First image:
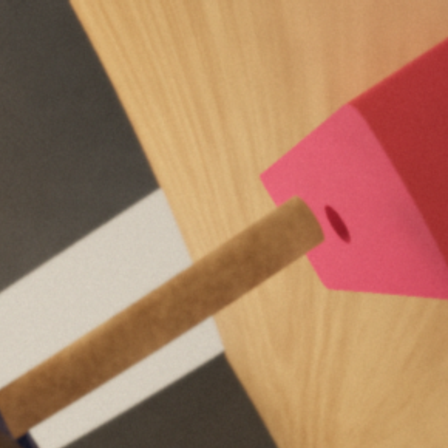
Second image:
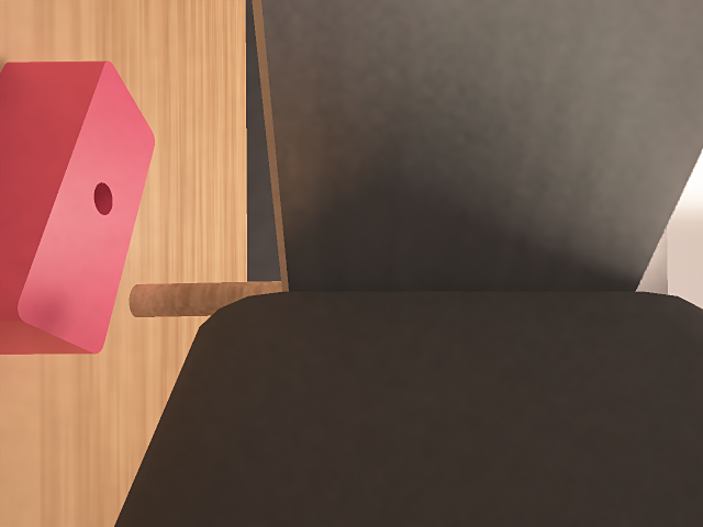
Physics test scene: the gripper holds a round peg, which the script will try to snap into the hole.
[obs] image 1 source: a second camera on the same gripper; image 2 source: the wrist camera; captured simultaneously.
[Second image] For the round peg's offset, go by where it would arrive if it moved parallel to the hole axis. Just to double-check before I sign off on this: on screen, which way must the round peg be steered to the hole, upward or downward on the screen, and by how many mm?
Upward, 21 mm
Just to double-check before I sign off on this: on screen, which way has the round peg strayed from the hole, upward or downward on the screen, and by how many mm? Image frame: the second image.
Downward, 21 mm
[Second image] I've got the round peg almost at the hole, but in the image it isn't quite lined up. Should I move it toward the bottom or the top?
top
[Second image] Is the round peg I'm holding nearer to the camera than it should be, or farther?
It's nearer than it should be.
